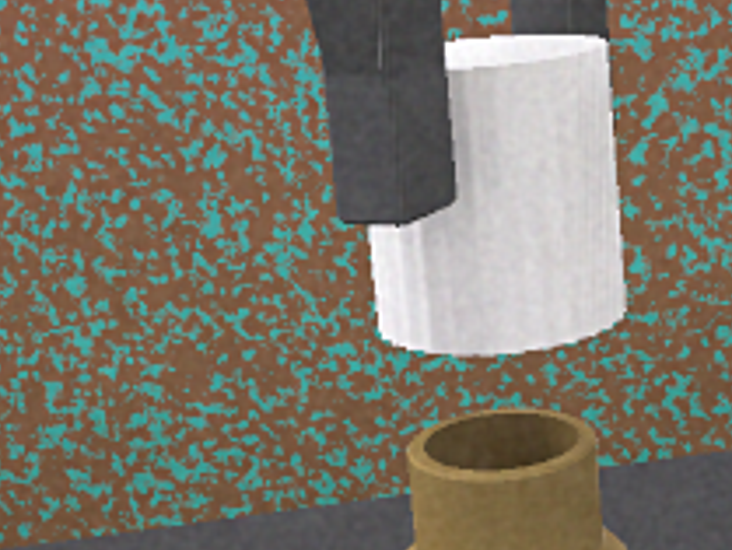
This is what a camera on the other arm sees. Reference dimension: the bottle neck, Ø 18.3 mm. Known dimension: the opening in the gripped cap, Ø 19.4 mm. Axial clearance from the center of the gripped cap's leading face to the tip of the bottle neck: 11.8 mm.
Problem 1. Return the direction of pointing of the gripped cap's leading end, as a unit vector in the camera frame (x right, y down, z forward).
[0.08, 0.98, 0.18]
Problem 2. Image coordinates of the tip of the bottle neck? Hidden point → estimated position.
(501, 440)
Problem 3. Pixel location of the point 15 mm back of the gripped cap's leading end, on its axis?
(489, 163)
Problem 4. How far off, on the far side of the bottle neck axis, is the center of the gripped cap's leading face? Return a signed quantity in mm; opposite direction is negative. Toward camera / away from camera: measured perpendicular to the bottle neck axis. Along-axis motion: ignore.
2
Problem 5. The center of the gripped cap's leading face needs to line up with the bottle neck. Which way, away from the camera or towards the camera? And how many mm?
2 mm towards
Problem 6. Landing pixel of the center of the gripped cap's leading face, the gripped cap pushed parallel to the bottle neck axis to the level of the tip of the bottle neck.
(511, 433)
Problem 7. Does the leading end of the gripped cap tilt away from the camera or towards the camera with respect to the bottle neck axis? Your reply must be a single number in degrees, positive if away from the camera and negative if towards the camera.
0
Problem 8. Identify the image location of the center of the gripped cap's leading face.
(502, 316)
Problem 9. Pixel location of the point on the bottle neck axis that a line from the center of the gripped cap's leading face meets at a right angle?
(491, 322)
